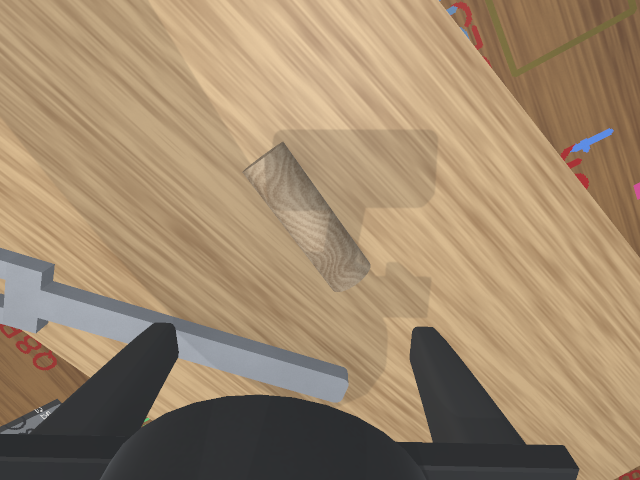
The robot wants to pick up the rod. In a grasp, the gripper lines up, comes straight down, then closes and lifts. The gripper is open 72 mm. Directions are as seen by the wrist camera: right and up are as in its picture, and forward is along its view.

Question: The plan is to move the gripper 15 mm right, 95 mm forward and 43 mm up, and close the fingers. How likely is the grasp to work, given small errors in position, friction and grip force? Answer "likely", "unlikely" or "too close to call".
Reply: too close to call

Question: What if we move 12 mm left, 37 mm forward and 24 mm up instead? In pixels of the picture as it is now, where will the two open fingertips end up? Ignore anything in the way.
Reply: [178, 257] and [358, 259]

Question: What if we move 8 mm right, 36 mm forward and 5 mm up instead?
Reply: [229, 305] and [411, 308]
